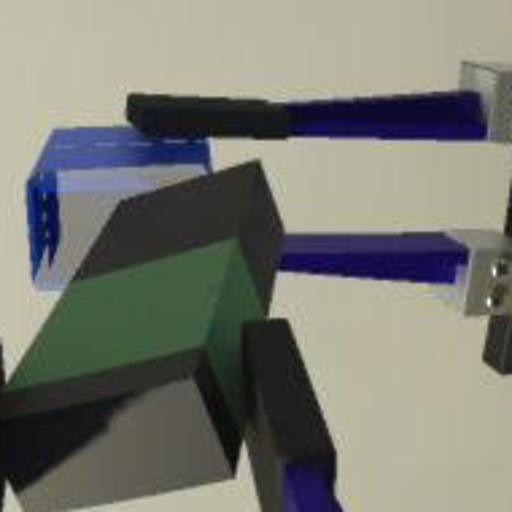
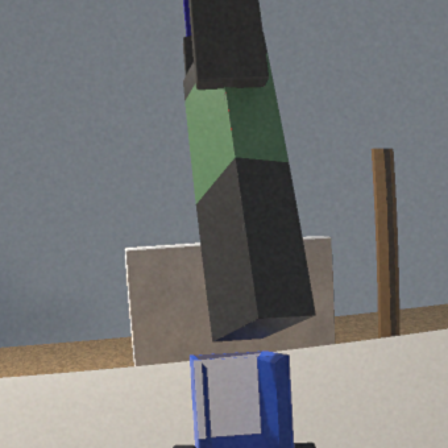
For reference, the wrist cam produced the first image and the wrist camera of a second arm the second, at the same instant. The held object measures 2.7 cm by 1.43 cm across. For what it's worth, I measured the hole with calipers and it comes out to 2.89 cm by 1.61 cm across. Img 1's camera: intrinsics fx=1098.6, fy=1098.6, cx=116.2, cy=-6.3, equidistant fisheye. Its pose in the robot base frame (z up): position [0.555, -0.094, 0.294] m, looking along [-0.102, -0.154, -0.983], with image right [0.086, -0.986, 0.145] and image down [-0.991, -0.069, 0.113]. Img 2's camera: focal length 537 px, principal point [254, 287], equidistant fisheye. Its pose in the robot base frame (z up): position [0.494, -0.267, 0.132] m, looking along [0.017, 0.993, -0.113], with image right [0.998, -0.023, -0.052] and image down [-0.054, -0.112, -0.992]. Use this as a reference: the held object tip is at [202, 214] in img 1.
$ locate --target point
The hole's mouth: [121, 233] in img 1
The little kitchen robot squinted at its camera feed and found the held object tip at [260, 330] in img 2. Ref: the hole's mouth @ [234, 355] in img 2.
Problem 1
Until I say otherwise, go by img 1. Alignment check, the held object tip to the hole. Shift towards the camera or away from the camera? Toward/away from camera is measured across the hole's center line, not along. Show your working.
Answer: Img 1: tip at [202, 214], hole at [121, 233]
Img 2: tip at [260, 330], hole at [234, 355]
Let g be the gap along the axis, d the offset away from img 1's camera, and s the offset to the right in img 1
s ≈ 14.7 mm
In img 1 it looks -5.5 mm out along the axis: 0.31 g + 0.94 d - 0.11 s = -5.5
In img 2 it looks 5.6 mm out along the axis: 1.0 g - 0.04 s = 5.6
Solving: g = 6.2 mm, d = -6.2 mm
So: Away

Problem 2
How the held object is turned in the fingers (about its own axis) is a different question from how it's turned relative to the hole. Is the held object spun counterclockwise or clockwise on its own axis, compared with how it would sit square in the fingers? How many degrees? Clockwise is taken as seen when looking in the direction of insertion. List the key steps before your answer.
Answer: Across its tip, its midline runs from [133, 234] to [272, 193]
Square in the fingers, that would run from [129, 213] to [276, 215]
So it's rolled about 18° counterclockwise
So: Counterclockwise, 18°

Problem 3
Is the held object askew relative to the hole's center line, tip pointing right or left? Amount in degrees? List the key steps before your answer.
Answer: Tip at [202, 214]
50 mm back along its center line: [152, 340]
If it were straight, that would be at [210, 320]
The difference has a component of 56.8 px left
At about 7.21 px/mm, that's 56.8 / 7.21 = 7.9 mm
Its tail end leans asin(7.9 / 50) = 9° that way, so its tip points right
So: Right, 9°

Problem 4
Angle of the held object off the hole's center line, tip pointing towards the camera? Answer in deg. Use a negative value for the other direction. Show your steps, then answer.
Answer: If it were straight, the held object would be seen about 17° from end-on
It's seen about 22° from end-on
Its tail end leans 22 - 17 = 5° away from the camera, so its tip points towards the camera
So: 5

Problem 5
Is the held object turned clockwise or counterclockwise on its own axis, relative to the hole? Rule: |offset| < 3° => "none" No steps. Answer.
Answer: Counterclockwise

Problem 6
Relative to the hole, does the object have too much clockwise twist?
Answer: No.

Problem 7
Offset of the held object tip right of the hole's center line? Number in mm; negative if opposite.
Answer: 14.7
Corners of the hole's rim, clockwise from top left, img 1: [42, 194], [196, 189], [199, 270], [48, 275]
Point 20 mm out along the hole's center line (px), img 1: [115, 269]
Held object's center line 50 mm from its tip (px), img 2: [233, 143]
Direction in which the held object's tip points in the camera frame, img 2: [0.14, 0.96, -0.24]
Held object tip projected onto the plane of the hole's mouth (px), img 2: [262, 356]
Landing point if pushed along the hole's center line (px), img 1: [201, 205]

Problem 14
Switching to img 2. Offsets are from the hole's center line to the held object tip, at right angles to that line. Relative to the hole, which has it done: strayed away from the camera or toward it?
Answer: toward

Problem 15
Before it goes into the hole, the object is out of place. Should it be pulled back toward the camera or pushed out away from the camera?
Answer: Pushed out

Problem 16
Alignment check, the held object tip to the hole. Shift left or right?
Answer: Left
